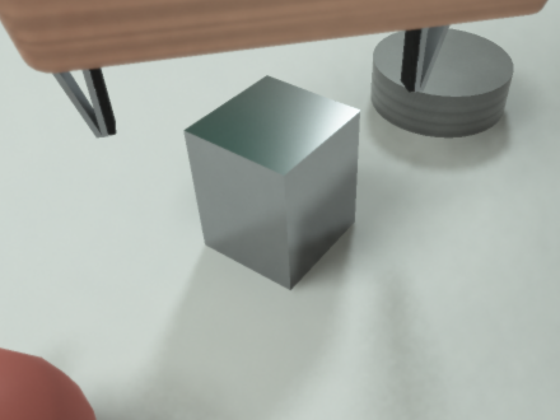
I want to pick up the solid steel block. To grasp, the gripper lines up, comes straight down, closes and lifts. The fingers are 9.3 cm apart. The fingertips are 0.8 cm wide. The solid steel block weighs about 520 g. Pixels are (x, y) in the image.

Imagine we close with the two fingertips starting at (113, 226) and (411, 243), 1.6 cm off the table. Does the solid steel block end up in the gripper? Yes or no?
No
